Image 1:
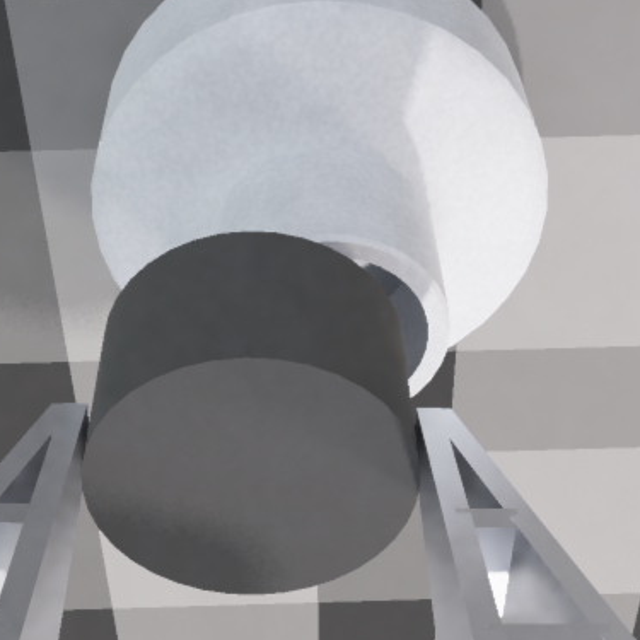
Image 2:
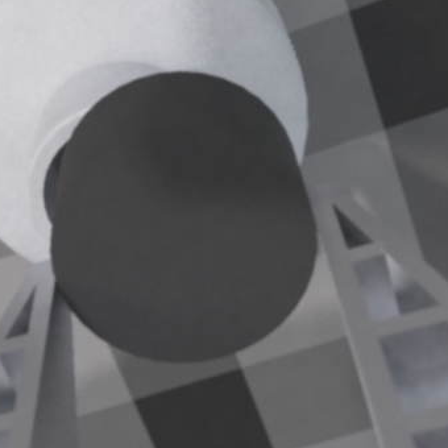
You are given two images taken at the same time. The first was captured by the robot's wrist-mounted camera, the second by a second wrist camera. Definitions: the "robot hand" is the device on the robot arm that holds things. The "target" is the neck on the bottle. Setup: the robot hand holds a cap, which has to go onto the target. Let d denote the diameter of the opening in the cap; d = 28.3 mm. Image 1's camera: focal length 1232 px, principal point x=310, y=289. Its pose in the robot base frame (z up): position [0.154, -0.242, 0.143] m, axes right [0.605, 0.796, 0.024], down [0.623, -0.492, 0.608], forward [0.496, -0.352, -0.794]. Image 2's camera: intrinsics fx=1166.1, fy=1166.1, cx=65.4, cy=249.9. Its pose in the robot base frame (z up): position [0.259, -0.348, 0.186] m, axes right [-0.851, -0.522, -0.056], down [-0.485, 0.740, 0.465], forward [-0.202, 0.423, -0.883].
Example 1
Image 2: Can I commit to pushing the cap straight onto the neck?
Not yet. Shift the cap 7.5 mm left and 2.5 mm away from the camera. Then push it straight on.
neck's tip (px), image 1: x=327, y=338
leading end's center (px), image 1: x=254, y=351
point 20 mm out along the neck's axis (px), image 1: x=334, y=473
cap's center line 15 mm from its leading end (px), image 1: x=252, y=452
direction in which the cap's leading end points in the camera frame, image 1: [-0.02, -0.61, 0.79]
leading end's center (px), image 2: x=177, y=183
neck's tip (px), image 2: x=122, y=195
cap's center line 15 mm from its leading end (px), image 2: x=181, y=234
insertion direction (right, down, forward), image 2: [0.06, -0.47, 0.88]
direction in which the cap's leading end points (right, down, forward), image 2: [0.06, -0.47, 0.88]
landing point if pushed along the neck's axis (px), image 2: x=177, y=177
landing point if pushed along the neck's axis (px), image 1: x=254, y=339
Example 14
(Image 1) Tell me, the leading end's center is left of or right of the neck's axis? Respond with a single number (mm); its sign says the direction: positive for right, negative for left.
-7.9
